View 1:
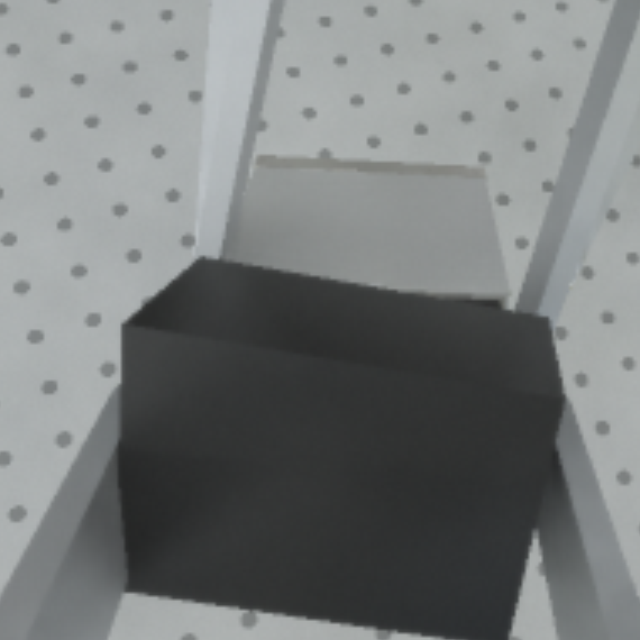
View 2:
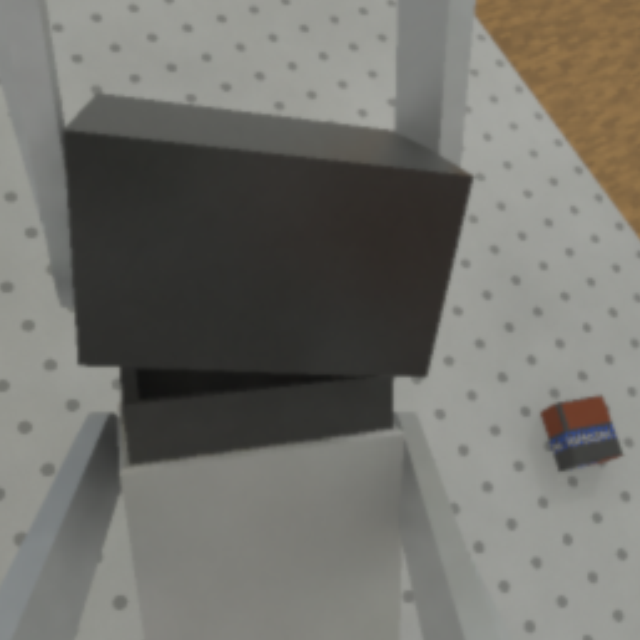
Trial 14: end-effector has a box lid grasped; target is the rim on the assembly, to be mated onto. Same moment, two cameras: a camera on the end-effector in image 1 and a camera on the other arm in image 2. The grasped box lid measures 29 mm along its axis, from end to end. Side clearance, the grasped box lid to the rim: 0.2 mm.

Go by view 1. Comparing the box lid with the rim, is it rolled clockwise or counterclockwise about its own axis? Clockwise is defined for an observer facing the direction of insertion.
clockwise
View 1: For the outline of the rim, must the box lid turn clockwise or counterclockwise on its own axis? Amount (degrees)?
counterclockwise, 6°
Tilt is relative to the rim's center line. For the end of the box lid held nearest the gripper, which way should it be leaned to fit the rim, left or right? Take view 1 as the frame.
right
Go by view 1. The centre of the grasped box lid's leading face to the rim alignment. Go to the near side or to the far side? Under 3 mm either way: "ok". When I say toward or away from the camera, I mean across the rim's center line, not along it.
far side
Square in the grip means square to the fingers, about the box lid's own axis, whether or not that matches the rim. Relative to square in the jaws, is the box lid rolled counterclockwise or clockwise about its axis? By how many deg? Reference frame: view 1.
clockwise, 7°
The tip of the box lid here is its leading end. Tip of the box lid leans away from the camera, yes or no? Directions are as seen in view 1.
Yes
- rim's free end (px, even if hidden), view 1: (362, 406)
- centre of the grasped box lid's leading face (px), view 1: (361, 399)
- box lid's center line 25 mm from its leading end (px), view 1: (335, 481)
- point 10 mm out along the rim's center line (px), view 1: (360, 444)
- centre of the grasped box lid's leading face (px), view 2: (252, 323)
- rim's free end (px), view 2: (248, 363)
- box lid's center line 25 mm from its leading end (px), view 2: (265, 162)
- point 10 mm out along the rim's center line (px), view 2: (244, 307)
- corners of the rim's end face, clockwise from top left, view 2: (118, 353), (339, 333), (394, 374), (121, 405)
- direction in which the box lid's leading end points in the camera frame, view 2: [-0.14, 0.86, 0.50]
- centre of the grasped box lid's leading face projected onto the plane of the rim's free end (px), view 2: (255, 376)
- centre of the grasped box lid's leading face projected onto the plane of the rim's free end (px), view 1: (363, 366)
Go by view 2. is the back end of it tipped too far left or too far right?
right
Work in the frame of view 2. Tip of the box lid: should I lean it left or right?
Right.
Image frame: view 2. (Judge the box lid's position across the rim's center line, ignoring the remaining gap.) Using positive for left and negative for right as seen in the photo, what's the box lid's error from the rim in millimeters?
-1 mm
